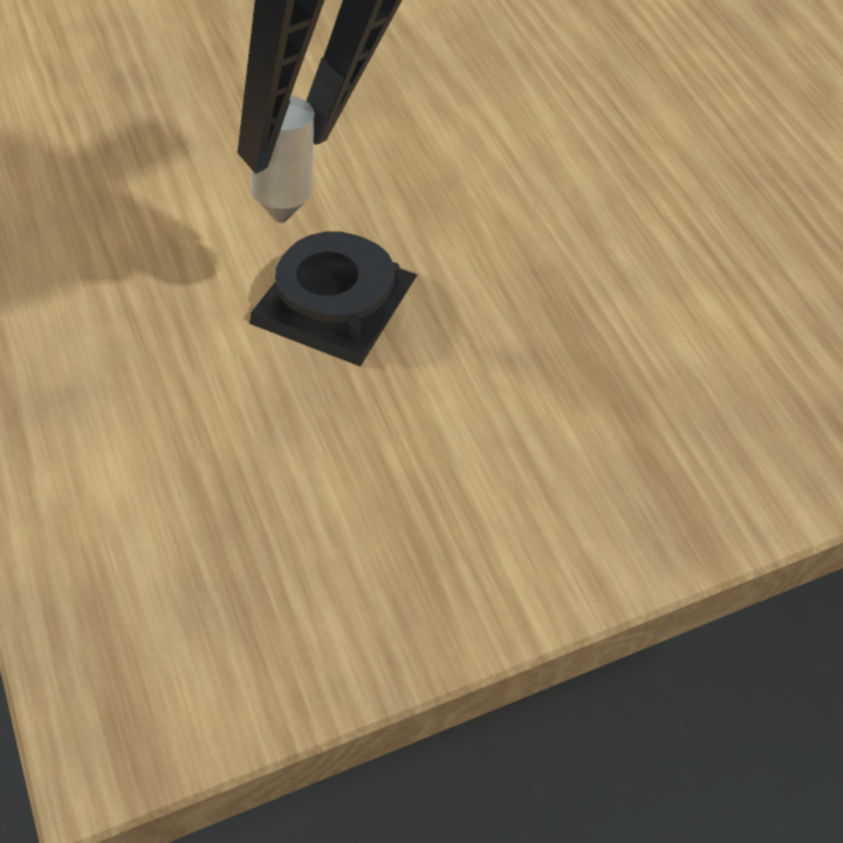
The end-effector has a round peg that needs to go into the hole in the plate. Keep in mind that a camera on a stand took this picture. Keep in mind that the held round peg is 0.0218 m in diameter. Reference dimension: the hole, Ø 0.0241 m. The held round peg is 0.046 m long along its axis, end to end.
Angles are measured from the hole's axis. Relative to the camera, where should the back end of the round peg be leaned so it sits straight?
Toward the camera
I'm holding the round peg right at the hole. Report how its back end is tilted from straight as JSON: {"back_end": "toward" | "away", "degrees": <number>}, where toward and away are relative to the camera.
{"back_end": "away", "degrees": 4.4}
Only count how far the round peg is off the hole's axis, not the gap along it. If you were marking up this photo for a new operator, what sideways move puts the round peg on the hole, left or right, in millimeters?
Right, 16.1 mm
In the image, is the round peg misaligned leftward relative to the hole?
Yes
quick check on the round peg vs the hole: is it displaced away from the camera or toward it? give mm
away from the camera, 4.0 mm
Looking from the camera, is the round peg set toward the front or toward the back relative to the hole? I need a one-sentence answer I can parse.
It is set toward the back.
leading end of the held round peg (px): x=281, y=219
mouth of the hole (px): x=327, y=273
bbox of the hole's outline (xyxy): [296, 251, 358, 295]
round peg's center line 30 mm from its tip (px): x=281, y=150
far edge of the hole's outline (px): x=325, y=251
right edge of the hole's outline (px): x=358, y=271
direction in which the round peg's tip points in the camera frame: [-0.09, 0.68, 0.73]
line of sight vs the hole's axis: 45.4 degrees
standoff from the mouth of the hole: 25.2 mm
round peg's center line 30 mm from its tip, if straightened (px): x=275, y=154
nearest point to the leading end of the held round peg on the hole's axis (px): x=325, y=224
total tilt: 6.1 degrees
